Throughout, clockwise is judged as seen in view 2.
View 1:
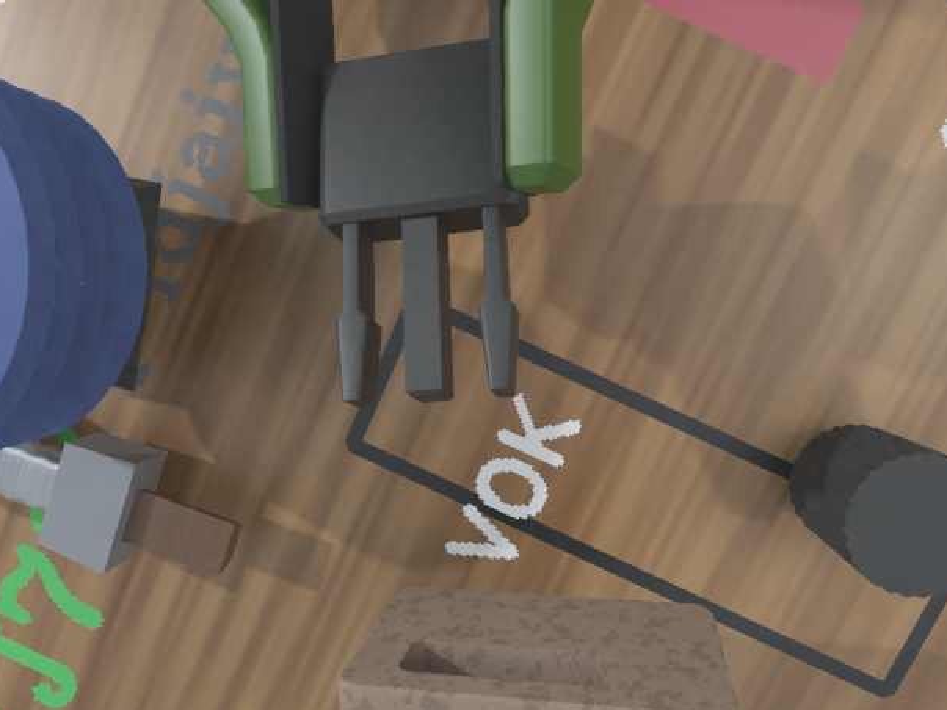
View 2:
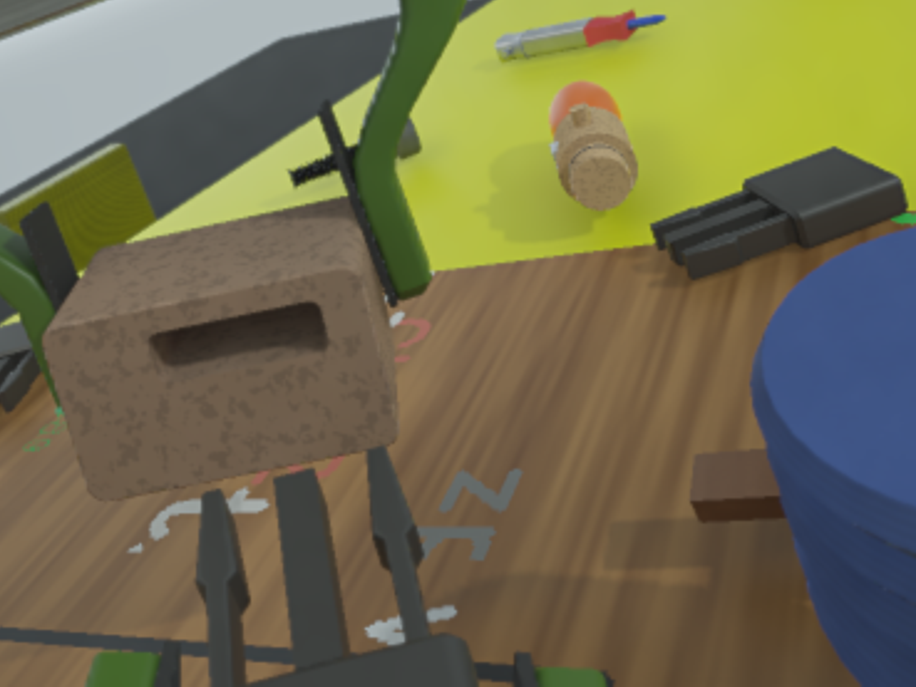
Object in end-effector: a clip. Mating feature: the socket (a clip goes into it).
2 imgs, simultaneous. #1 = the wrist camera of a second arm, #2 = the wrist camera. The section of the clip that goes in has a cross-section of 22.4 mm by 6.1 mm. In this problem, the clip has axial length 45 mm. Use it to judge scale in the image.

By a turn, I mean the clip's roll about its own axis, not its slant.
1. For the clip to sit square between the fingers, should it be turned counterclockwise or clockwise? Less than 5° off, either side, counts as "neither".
Clockwise
